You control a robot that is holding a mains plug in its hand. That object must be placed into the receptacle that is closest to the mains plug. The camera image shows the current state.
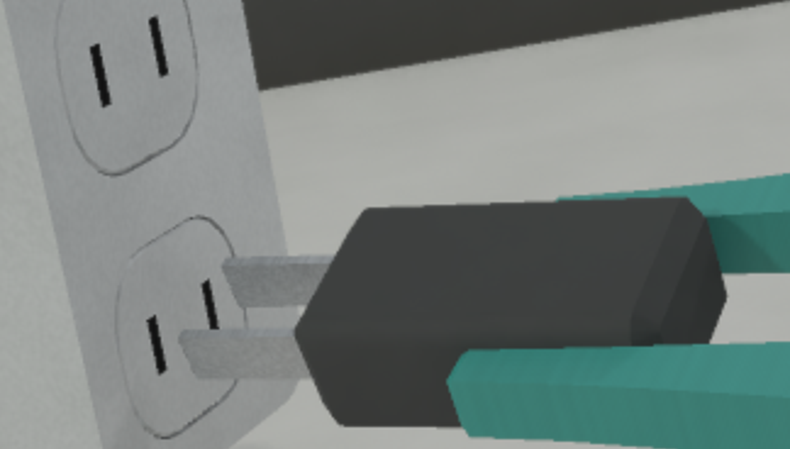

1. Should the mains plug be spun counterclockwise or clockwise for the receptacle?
Clockwise
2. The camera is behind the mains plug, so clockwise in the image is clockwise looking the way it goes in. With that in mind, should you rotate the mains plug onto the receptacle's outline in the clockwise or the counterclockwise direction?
Rotate it in the clockwise direction.
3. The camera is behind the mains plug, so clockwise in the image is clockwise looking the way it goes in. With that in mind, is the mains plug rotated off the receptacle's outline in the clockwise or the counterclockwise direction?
It's rotated off in the counterclockwise direction.
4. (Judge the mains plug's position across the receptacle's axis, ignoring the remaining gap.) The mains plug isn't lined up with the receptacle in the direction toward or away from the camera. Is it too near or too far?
Too near
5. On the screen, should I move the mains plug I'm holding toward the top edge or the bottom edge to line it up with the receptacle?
bottom
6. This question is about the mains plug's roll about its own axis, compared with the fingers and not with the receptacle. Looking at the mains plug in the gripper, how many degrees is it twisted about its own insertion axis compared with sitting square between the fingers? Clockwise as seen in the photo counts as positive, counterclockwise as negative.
-5°
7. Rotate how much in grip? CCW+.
-5°
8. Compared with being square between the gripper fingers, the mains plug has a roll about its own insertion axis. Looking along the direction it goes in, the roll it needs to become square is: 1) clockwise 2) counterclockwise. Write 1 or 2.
1
